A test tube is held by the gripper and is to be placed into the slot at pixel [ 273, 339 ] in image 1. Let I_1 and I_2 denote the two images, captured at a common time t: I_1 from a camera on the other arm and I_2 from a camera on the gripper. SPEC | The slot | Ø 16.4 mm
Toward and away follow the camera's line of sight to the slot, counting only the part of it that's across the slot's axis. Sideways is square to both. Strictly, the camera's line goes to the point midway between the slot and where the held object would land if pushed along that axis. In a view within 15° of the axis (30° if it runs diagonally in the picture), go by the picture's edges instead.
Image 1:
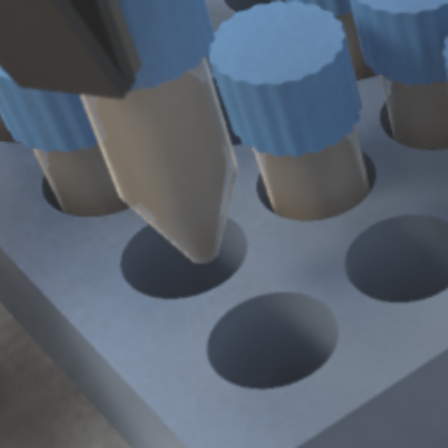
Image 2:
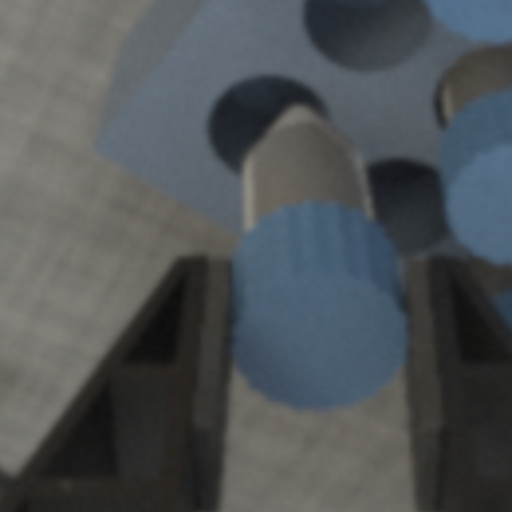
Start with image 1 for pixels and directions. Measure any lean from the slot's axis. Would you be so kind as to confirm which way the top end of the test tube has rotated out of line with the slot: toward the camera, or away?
Away
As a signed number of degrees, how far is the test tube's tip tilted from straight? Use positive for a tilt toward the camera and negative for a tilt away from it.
+3°
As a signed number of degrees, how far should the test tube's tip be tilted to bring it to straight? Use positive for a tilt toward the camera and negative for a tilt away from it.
-3°
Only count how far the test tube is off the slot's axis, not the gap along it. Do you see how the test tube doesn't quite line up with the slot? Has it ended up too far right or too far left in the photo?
It's ended up too far left.
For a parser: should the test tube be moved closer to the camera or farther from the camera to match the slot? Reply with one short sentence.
It should be moved closer to the camera.
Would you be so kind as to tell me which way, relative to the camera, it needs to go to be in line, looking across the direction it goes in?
Toward the camera
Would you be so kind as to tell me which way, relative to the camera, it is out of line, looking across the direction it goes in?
Away from the camera
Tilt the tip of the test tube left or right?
Right
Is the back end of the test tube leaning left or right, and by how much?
Right, 2°
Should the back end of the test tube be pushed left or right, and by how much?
Left, 2°
